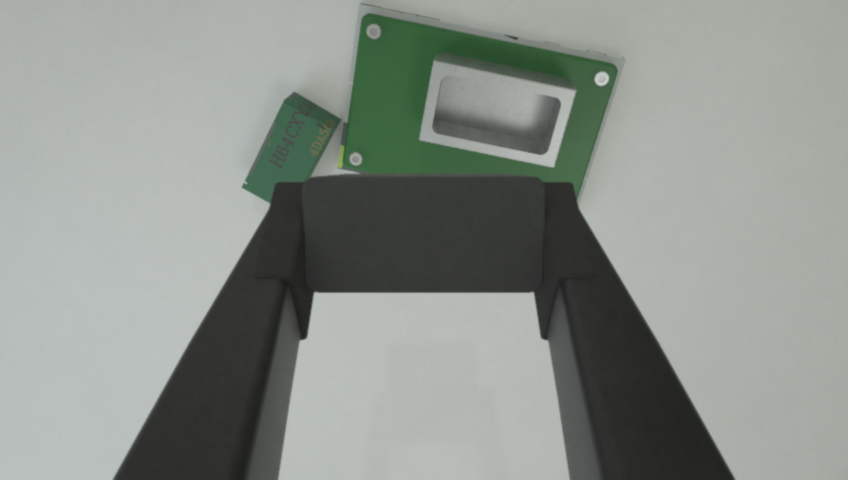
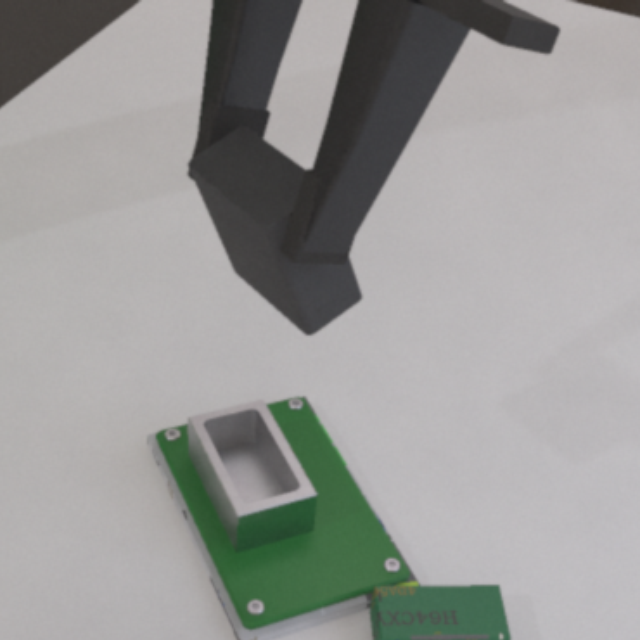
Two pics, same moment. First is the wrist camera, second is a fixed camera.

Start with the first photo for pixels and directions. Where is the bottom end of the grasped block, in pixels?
[424, 216]

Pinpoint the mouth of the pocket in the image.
[495, 116]

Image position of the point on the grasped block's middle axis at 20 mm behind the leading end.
[424, 224]

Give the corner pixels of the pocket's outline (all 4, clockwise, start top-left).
[442, 73], [563, 98], [546, 156], [430, 132]

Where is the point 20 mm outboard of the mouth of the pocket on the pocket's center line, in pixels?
[496, 132]

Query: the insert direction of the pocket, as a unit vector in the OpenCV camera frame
[0.09, -0.43, 0.90]

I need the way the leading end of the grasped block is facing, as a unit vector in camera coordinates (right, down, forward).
[0.00, -0.12, 0.99]

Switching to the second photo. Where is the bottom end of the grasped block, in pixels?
[296, 283]

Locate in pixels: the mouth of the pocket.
[250, 454]

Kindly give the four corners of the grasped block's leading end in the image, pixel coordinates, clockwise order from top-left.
[231, 270], [285, 233], [366, 298], [309, 339]

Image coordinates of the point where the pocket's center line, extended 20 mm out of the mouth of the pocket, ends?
[252, 412]

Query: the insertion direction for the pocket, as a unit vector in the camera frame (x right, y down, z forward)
[-0.07, 0.71, 0.70]

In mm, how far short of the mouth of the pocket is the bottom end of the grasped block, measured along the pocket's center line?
84.3 mm

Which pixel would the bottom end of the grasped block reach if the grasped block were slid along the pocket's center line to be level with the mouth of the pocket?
[283, 484]

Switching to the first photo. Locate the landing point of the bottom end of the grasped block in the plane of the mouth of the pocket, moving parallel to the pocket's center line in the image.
[445, 120]

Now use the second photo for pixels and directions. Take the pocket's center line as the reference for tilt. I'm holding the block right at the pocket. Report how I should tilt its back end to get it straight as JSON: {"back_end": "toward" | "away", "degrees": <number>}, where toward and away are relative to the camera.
{"back_end": "away", "degrees": 7}

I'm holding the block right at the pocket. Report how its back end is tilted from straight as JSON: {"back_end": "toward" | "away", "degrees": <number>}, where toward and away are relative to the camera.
{"back_end": "toward", "degrees": 7}

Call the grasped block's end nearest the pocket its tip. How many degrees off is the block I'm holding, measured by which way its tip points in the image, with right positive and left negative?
19°

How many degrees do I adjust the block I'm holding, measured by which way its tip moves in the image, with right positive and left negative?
-19°

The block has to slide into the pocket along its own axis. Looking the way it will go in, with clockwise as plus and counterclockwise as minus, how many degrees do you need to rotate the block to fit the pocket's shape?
+11°

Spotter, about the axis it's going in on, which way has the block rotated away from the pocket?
Counterclockwise

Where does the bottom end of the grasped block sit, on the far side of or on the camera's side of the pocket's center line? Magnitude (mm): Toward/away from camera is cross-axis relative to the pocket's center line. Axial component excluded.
13.3 mm to the camera's side
